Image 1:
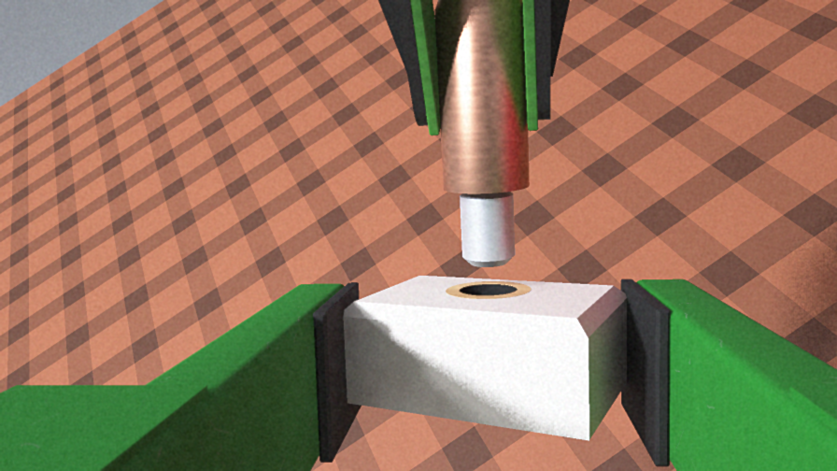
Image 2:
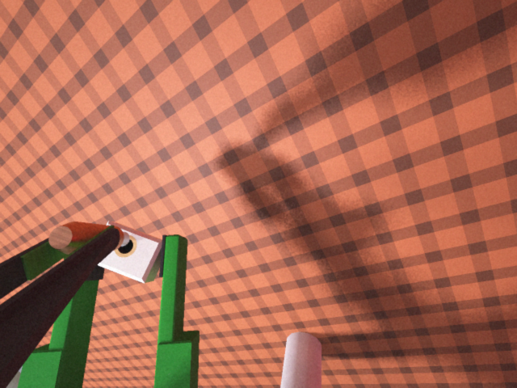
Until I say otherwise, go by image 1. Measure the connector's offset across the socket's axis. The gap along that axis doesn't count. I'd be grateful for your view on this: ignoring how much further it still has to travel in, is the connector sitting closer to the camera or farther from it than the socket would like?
farther
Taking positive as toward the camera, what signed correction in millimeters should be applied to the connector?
+4.5 mm
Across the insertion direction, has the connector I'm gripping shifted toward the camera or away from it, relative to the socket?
It has shifted away from the camera.
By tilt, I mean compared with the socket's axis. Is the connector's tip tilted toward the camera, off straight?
No.
